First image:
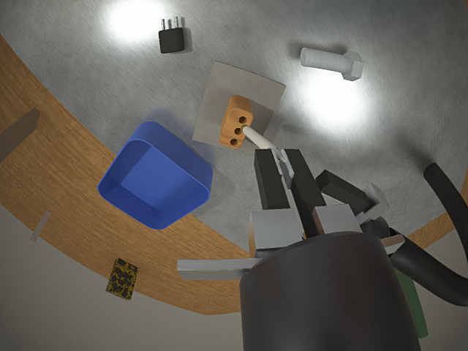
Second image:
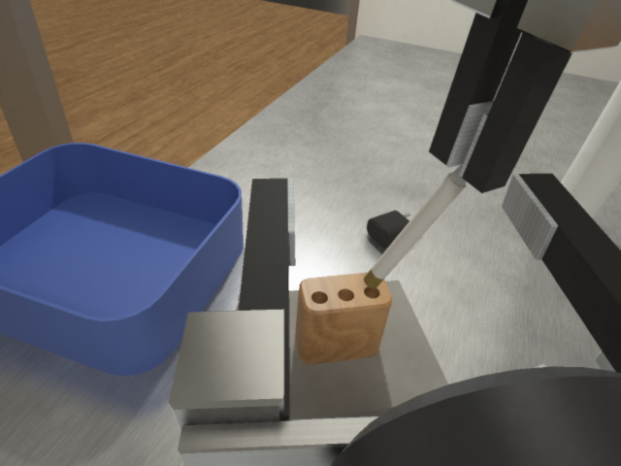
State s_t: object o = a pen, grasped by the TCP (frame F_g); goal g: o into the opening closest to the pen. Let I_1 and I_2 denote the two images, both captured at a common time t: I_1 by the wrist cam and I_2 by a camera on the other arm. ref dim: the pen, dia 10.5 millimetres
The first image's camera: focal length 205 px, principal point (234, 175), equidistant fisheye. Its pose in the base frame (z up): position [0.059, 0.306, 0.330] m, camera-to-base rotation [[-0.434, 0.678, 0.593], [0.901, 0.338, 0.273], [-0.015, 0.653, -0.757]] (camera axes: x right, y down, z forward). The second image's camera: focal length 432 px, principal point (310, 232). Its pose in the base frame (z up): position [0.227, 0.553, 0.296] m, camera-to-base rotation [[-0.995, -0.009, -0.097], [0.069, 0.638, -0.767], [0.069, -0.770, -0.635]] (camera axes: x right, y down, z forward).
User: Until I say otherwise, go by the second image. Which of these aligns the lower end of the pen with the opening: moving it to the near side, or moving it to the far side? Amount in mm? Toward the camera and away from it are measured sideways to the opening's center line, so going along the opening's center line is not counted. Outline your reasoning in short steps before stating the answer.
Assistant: The second image: leading end at (370, 282), opening at (371, 292)
The first image: leading end at (244, 128), opening at (242, 120)
Let g be the gap along the axis, d the offset away from the second image's camera, and s the offset to the right in the second image
s ≈ -2.5 mm
In the second image it looks 5.6 mm out along the axis: 0.7 g + 0.72 d = 5.6
In the first image it looks 10.3 mm out along the axis: 0.43 g - 0.68 d - 0.59 s = 10.3
Solving: g = 12.9 mm, d = -4.8 mm
So: far side, 4.8 mm
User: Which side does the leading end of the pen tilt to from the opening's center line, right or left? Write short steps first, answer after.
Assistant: Leading end at (370, 282)
50 mm back along its center line: (413, 231)
If it were straight, that would be at (384, 220)
The difference has a component of 31.4 px right
At about 1.82 px/mm, that's 31.4 / 1.82 = 17.3 mm
Its back end leans asin(17.3 / 50) = 20° that way, so its leading end points left
So: left
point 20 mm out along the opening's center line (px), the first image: (243, 127)
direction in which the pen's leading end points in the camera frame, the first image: [-0.23, -0.43, 0.87]
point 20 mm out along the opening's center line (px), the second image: (376, 270)
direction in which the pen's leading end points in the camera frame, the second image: [-0.40, 0.65, 0.65]
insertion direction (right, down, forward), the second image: [-0.07, 0.77, 0.63]
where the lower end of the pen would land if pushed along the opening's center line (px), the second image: (367, 296)
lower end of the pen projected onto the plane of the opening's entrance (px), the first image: (243, 123)
